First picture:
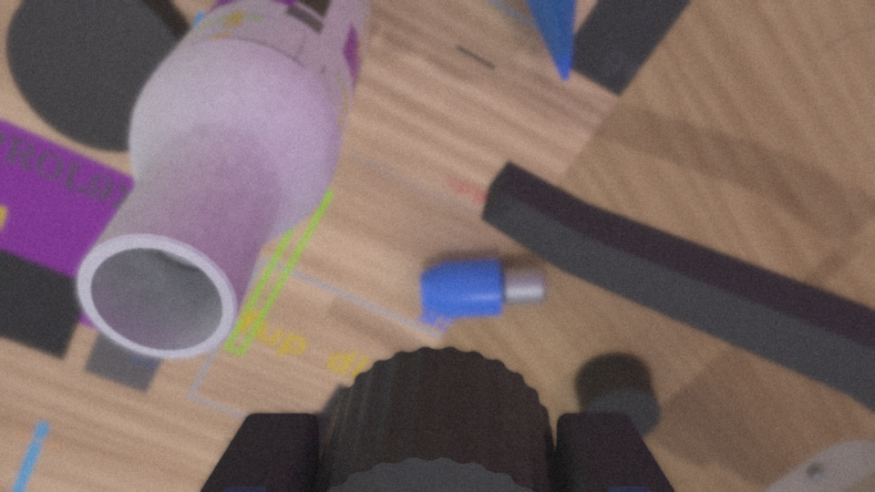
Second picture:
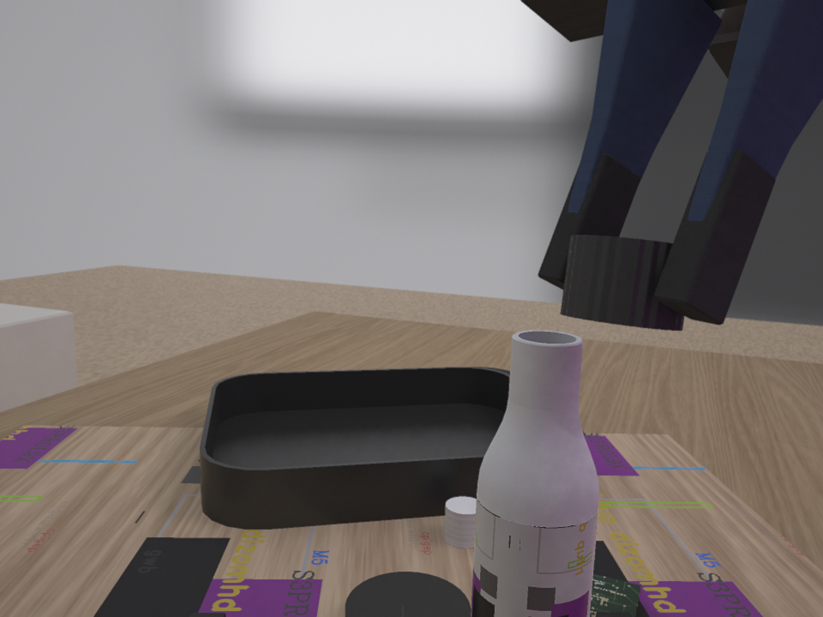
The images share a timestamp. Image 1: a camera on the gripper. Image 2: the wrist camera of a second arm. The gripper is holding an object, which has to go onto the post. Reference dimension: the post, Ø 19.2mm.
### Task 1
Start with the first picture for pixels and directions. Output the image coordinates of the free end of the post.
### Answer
(157, 301)
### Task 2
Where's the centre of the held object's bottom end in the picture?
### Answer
(441, 439)
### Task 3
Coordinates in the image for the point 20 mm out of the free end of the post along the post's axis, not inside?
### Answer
(94, 425)
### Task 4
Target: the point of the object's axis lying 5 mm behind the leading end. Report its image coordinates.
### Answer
(439, 469)
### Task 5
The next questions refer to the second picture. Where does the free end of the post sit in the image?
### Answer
(547, 337)
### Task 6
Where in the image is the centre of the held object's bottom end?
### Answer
(619, 321)
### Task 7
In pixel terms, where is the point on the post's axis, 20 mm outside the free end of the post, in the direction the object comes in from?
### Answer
(552, 264)
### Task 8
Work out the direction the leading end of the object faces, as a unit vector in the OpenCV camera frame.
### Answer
[-0.12, 0.99, 0.07]
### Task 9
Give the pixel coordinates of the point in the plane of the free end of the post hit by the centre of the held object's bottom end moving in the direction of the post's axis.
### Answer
(615, 372)
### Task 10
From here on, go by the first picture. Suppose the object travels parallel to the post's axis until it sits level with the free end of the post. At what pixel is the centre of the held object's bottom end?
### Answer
(440, 370)
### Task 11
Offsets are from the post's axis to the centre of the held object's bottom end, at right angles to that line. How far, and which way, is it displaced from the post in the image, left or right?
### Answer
36.3 mm right
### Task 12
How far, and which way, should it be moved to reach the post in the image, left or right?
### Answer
36.3 mm left
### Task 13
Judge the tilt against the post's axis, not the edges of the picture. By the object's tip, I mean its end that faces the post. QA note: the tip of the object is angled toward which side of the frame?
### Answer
Right
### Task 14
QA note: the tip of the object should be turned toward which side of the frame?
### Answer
Left
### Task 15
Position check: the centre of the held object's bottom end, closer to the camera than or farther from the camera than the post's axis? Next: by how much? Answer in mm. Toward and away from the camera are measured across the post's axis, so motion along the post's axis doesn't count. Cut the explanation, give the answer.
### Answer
farther, 1.9 mm
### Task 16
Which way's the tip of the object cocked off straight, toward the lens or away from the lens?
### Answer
Away
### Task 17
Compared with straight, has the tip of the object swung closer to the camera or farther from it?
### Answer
farther
